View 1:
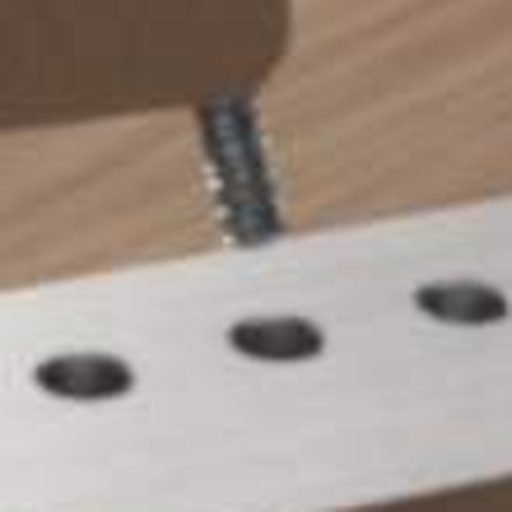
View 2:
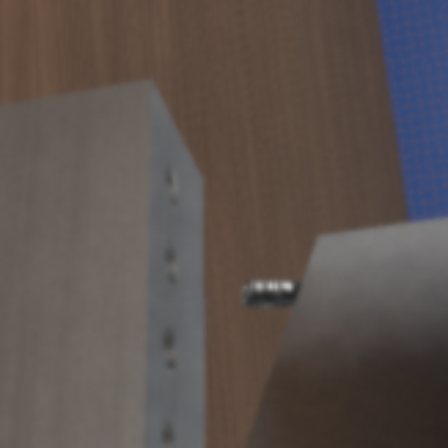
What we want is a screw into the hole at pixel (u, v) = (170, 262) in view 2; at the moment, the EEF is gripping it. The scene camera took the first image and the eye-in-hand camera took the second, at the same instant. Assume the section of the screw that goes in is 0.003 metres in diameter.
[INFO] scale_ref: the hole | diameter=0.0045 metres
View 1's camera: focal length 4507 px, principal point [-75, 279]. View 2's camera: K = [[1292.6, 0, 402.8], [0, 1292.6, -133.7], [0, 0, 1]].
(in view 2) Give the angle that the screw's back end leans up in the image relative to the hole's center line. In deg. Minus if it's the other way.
-8.2

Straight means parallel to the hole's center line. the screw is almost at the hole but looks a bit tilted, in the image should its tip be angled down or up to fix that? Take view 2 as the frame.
its tip should be angled down.

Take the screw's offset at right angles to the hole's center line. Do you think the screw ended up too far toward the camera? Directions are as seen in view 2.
No

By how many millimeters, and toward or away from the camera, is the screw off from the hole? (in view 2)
1.9 mm away from the camera.

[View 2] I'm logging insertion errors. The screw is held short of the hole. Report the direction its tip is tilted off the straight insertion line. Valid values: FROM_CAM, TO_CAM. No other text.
FROM_CAM

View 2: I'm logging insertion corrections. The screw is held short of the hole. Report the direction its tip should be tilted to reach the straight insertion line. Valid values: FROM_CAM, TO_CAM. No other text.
TO_CAM

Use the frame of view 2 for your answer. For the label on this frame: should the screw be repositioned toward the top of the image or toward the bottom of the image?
Top

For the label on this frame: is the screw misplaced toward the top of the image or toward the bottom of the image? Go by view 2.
Bottom
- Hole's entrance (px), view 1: [278, 337]
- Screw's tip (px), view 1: [256, 236]
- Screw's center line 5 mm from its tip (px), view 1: [232, 137]
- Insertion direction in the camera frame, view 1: [0.00, 0.89, 0.45]
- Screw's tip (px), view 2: [246, 294]
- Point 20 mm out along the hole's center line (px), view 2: [345, 233]
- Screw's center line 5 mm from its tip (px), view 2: [287, 294]
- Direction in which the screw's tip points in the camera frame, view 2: [-0.96, 0.09, 0.26]
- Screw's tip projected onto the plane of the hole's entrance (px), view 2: [179, 305]
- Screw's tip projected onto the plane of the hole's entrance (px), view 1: [250, 386]
